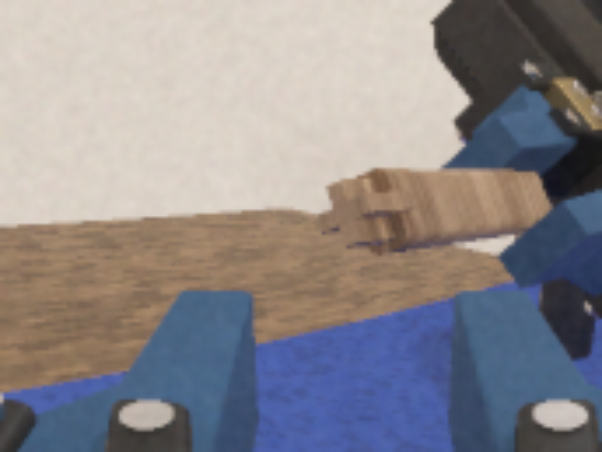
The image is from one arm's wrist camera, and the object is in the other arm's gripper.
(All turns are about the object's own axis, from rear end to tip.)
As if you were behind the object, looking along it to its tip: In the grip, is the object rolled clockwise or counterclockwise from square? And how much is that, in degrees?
16° counterclockwise

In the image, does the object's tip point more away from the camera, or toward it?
toward

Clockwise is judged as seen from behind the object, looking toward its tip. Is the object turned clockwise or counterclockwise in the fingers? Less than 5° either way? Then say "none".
counterclockwise

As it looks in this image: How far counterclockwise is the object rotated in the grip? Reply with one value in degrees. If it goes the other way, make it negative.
-16
